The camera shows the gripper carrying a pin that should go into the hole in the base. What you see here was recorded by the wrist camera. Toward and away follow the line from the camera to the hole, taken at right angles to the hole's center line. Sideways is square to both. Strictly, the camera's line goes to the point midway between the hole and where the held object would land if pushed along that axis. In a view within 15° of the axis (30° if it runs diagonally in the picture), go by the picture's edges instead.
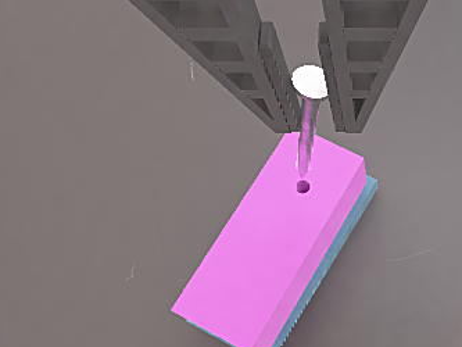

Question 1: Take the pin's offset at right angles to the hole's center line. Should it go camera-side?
No.
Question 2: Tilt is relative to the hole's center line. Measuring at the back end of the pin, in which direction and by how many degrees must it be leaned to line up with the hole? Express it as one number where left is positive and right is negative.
+16°
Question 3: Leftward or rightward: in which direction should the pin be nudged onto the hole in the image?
Leftward
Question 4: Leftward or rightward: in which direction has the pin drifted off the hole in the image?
Rightward
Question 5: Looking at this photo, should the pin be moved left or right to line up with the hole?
It should be moved left.
